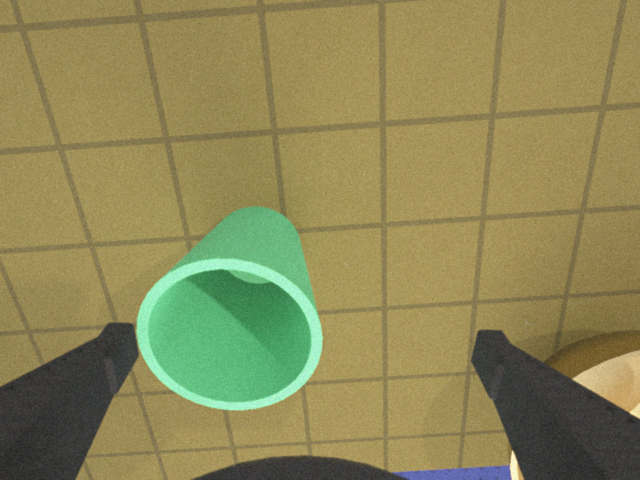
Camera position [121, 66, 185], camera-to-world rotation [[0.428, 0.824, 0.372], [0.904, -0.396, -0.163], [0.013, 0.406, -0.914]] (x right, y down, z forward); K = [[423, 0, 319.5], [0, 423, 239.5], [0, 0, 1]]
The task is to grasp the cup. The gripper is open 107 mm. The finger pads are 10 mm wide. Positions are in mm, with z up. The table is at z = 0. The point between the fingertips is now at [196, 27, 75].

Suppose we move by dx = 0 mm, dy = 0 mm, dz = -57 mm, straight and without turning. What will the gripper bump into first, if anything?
The cup

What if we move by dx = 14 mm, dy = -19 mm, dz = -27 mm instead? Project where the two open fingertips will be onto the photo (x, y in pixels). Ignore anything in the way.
[143, 340] and [413, 345]

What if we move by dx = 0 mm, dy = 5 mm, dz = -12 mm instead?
[162, 313] and [474, 319]

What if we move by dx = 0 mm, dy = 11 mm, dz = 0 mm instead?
[167, 326] and [507, 333]

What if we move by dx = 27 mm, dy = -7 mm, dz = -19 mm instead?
[182, 365] and [459, 370]

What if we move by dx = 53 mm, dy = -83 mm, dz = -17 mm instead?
[63, 475] and [312, 477]

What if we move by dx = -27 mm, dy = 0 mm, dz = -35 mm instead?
[130, 226] and [419, 233]

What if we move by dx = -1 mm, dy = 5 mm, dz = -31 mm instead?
[177, 282] and [457, 288]

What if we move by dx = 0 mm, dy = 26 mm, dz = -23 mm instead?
[222, 273] and [521, 280]
